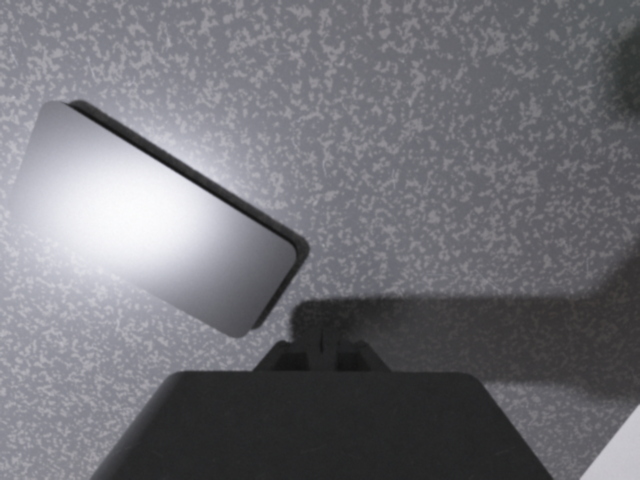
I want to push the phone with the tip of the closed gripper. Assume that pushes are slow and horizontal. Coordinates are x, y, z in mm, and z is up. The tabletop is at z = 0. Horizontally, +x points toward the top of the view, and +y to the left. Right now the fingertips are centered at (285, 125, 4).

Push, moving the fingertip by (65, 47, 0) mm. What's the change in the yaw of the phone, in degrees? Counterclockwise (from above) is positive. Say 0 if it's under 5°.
17
